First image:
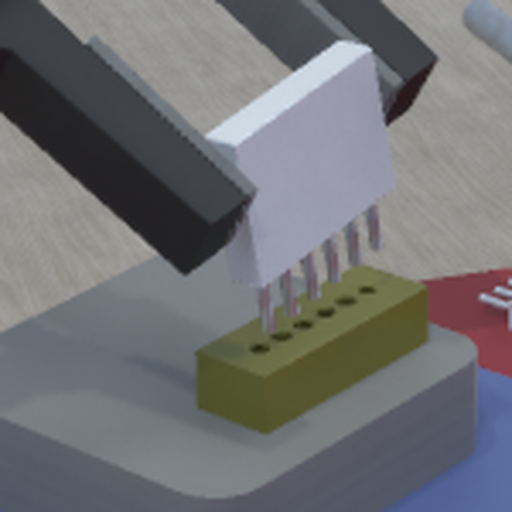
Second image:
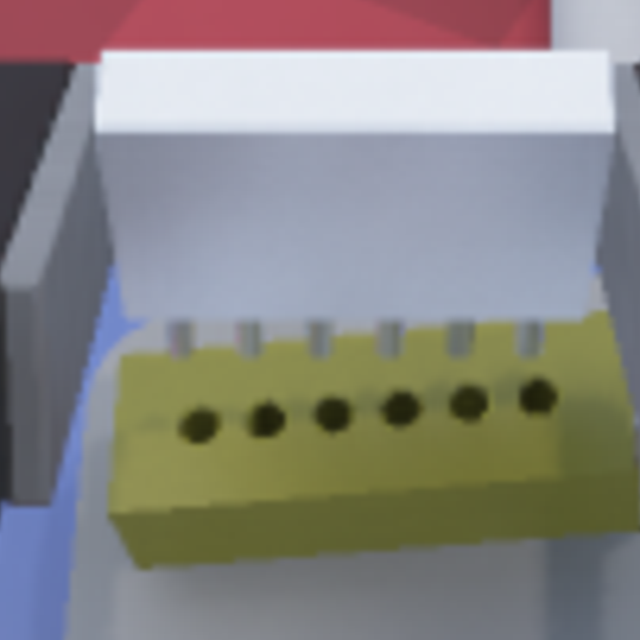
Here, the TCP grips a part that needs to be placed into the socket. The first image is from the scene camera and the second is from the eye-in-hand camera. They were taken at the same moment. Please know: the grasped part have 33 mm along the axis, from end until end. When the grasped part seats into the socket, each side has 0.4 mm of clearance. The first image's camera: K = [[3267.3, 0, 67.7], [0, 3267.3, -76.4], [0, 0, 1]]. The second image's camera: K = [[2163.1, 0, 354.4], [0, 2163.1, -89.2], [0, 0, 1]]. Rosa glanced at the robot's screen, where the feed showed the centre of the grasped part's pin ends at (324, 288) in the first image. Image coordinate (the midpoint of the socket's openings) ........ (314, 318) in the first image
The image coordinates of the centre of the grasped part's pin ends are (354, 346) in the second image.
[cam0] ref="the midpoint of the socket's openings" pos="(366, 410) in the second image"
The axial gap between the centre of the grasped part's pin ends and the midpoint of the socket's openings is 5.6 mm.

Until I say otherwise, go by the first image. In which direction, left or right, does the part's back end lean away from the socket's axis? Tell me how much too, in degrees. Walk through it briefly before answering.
Leading end at (324, 288)
30 mm back along its center line: (292, 111)
If it were straight, that would be at (322, 100)
The difference has a component of 30.3 px left
At about 6.93 px/mm, that's 30.3 / 6.93 = 4.4 mm
Its back end leans asin(4.4 / 30) = 8° that way, so its leading end points right
=> left, 8°

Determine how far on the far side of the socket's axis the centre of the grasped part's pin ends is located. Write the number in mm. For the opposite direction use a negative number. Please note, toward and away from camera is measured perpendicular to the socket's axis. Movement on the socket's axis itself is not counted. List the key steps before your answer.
The first image: leading end at (324, 288), socket at (314, 318)
The second image: leading end at (354, 346), socket at (366, 410)
Let g be the gap along the axis, d the offset away from the first image's camera, and s the offset to the right in the first image
s ≈ 1.6 mm
In the first image it looks 4.4 mm out along the axis: 0.9 g + 0.44 d = 4.4
In the second image it looks 0.6 mm across the axis (right is positive): -0.92 d - 0.4 s = 0.6
Solving: g = 5.5 mm, d = -1.3 mm
=> -1.3

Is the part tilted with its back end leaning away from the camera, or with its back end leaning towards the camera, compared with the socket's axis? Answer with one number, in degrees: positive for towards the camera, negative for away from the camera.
6

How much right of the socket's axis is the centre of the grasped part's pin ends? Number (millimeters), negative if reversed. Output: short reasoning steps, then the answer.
Leading end at (324, 288), socket at (314, 318)
Gap along the axis ≈ 5.6 mm
Pushed straight in, it lands at (325, 322)
Its miss has a component of 10.8 px right
Scale that way ≈ 6.74 px/mm
Offset = 10.8 / 6.74 = 1.6 mm
=> 1.6

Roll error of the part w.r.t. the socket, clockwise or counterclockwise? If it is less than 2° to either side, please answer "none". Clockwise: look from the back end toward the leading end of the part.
none

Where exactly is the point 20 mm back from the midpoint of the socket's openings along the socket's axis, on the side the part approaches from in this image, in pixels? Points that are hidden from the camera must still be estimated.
(312, 194)

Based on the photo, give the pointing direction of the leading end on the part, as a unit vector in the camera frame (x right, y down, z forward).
[0.19, 0.90, 0.40]

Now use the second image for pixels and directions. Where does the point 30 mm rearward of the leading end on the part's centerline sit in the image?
(354, 118)

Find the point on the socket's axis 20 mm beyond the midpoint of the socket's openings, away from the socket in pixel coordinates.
(318, 264)

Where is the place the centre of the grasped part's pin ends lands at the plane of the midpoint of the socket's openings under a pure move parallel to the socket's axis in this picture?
(367, 384)

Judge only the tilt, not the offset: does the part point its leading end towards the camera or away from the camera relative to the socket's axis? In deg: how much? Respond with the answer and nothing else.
away, 6°
